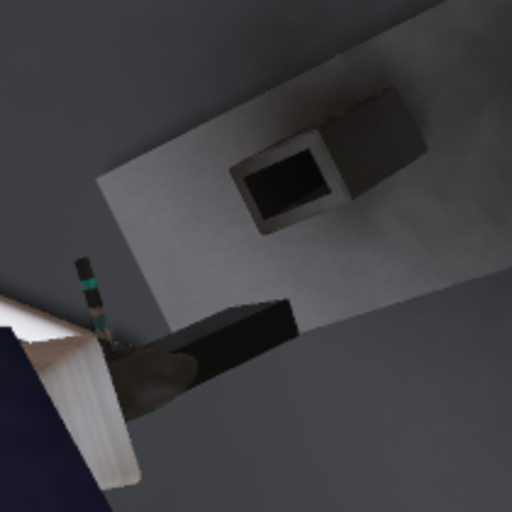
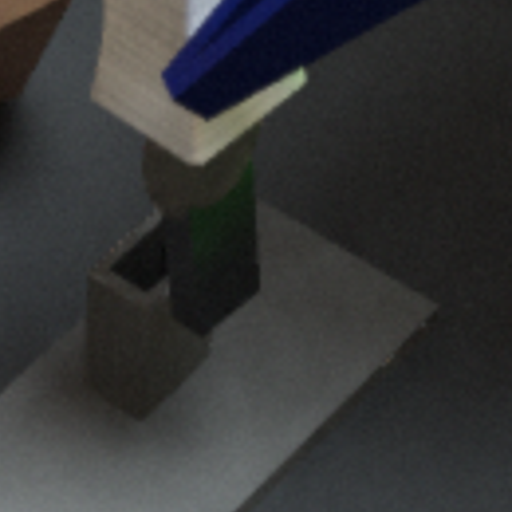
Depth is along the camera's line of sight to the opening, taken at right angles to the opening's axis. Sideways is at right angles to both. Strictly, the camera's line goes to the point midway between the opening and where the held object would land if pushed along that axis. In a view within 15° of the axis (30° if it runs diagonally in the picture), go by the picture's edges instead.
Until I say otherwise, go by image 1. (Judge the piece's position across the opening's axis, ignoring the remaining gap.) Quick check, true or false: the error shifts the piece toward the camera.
False
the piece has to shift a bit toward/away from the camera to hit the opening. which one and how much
toward, 7 mm
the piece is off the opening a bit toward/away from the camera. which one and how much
away, 7 mm
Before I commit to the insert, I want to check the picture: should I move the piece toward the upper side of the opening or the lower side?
Move it toward the upper side in the picture.
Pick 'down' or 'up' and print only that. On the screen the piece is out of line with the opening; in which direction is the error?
down
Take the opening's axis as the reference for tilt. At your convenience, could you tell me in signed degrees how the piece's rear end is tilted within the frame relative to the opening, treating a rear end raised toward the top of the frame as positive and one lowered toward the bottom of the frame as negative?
+7°
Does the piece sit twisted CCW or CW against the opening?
It sits twisted 7° CW.
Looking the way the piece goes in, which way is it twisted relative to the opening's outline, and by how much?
Clockwise, 7°
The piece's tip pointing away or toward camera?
toward
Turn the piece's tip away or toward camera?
away
